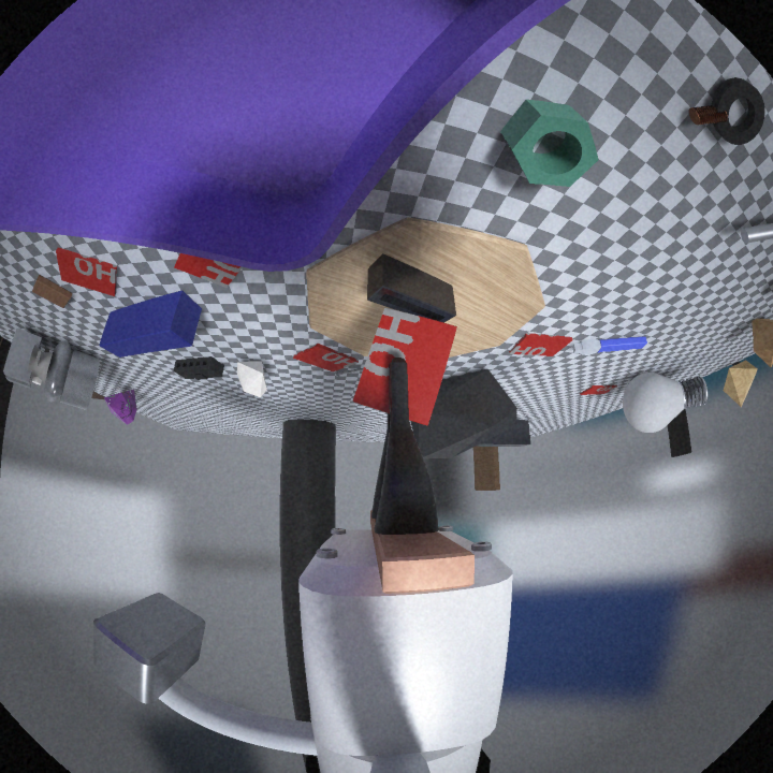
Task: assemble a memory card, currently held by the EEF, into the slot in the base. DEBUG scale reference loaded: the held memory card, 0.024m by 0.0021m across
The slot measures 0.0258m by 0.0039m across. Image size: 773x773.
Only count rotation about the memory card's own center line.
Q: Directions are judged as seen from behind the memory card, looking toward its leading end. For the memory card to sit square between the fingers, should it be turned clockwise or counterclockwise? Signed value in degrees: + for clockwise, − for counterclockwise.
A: +9.8
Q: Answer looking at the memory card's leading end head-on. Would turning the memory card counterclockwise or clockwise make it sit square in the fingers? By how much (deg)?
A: 9.8 degrees counterclockwise
